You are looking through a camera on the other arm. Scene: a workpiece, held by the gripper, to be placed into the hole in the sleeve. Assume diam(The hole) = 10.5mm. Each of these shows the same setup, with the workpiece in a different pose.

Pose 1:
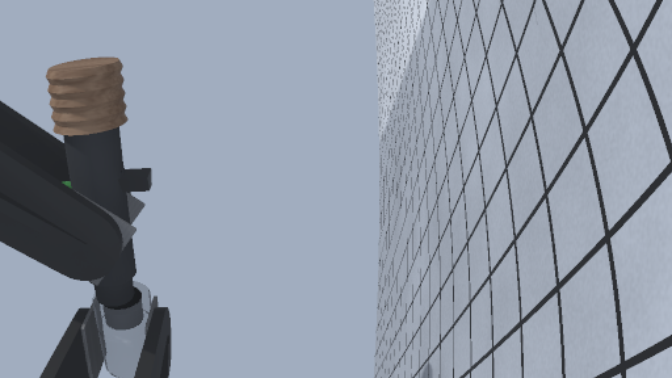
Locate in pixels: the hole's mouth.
(121, 296)
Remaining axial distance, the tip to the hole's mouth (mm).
0.3 mm

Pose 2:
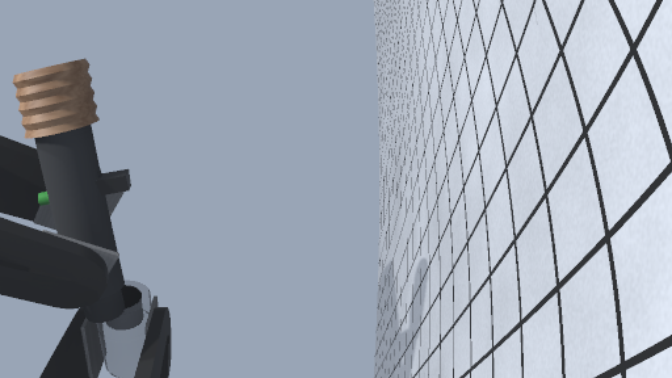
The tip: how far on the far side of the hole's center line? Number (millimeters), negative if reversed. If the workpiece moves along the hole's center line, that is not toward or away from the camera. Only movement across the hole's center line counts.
-8.6
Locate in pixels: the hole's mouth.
(121, 296)
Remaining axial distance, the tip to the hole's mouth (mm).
2.1 mm

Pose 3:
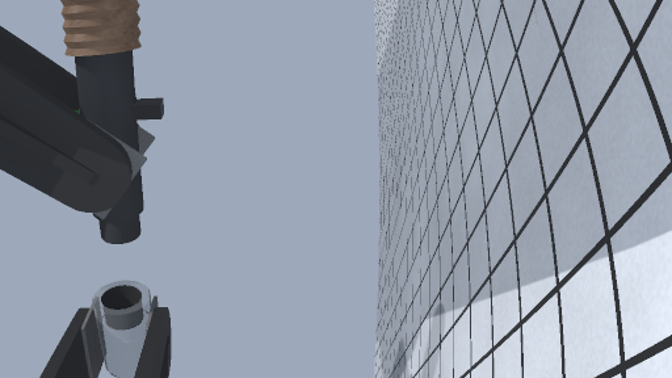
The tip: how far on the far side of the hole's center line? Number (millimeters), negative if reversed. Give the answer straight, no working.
3.2
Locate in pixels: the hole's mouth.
(121, 296)
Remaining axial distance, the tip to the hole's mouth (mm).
16.6 mm

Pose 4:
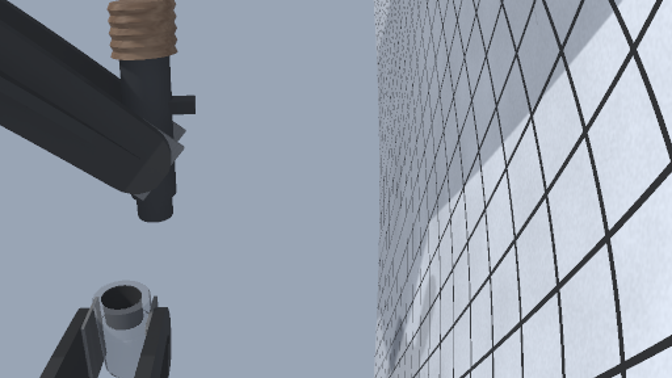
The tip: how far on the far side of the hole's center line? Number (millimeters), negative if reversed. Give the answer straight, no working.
22.1
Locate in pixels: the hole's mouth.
(121, 296)
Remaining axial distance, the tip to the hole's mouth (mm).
11.7 mm

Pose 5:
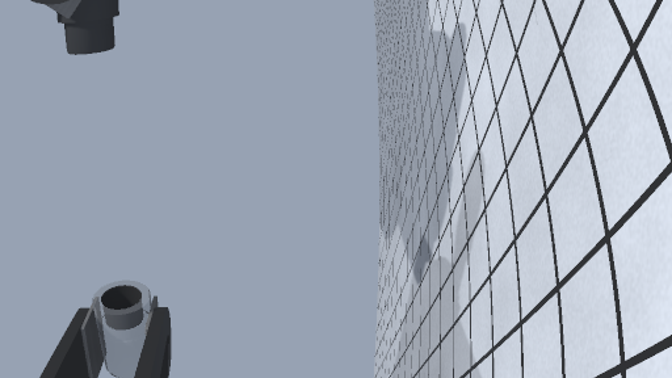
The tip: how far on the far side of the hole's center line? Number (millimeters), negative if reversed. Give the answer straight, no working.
0.0
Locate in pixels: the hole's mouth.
(121, 296)
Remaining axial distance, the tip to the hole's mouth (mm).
64.4 mm

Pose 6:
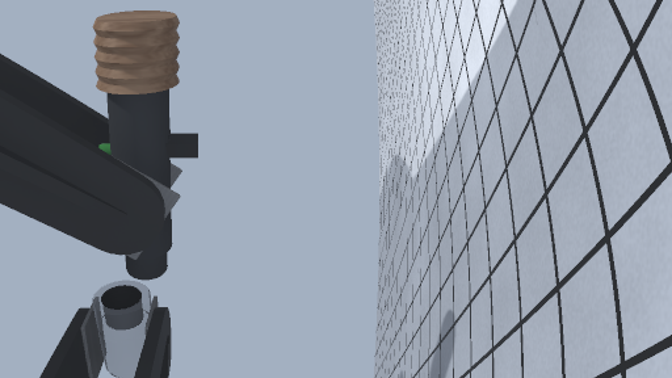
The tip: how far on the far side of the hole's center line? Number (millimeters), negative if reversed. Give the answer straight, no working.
-4.9
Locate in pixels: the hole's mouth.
(121, 296)
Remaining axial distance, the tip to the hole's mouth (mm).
10.9 mm

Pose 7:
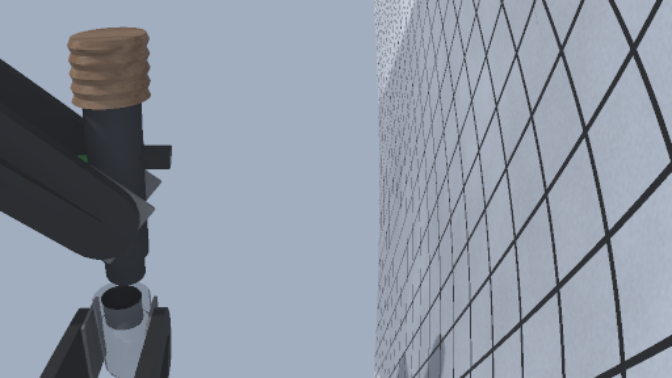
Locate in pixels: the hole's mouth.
(121, 296)
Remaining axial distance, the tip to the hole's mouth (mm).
7.2 mm

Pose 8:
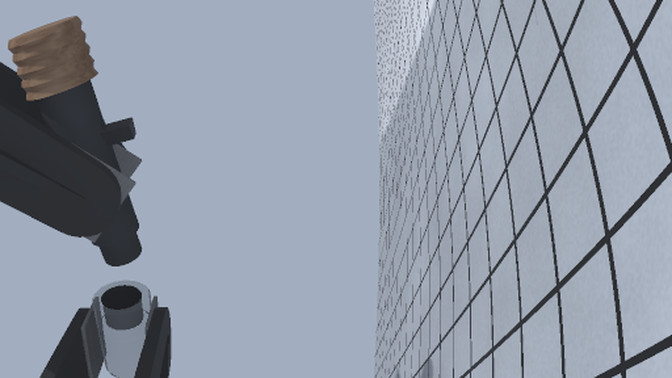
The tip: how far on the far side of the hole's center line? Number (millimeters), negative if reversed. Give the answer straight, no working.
3.1
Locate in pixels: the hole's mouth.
(121, 296)
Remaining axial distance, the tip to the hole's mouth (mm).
10.7 mm
